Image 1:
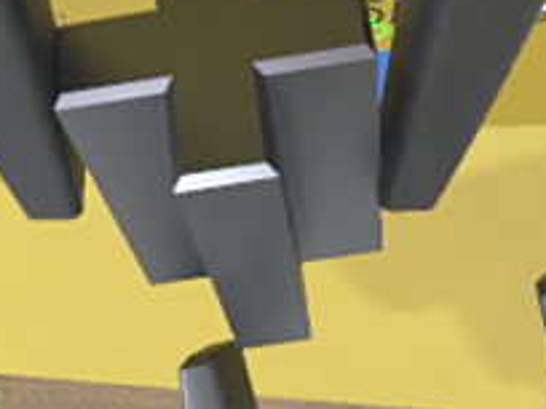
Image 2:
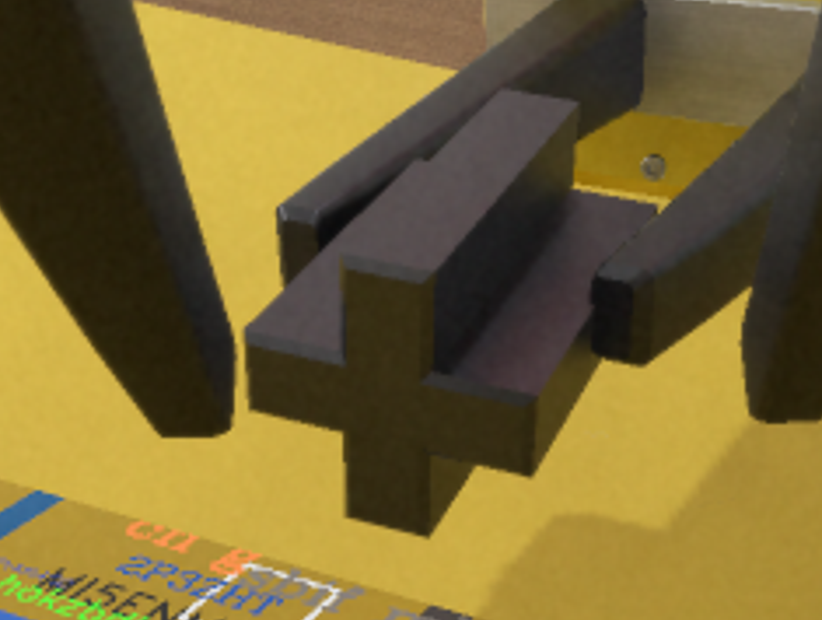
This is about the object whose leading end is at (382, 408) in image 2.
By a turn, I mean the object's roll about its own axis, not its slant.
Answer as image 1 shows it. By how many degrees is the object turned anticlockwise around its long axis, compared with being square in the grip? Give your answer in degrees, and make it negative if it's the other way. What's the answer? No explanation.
5
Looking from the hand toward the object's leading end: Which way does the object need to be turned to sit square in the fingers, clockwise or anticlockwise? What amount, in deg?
clockwise, 5°
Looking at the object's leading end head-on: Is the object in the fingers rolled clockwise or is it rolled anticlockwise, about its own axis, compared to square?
clockwise
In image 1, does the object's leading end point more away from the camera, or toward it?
away
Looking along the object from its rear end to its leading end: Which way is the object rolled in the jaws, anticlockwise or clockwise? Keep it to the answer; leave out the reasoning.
anticlockwise
